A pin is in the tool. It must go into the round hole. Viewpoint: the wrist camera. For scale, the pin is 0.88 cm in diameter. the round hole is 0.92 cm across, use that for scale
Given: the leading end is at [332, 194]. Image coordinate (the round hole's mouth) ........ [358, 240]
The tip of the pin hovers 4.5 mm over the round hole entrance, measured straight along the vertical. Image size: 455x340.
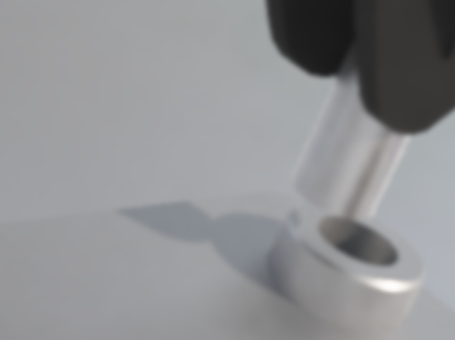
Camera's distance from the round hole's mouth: 9.9 cm
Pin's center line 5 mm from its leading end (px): [353, 150]
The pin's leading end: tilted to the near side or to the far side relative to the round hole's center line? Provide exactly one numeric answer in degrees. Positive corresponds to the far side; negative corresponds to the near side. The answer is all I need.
0
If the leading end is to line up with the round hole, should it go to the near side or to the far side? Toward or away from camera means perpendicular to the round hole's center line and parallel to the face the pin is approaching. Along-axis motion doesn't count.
Far side
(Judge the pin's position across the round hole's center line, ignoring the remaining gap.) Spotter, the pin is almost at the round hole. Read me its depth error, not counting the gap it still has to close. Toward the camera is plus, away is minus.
+3 mm
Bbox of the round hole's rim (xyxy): [317, 216, 398, 266]
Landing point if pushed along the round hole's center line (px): [313, 234]
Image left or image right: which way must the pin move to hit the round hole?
Image right
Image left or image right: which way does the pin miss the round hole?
Image left
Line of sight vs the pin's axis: 69 deg
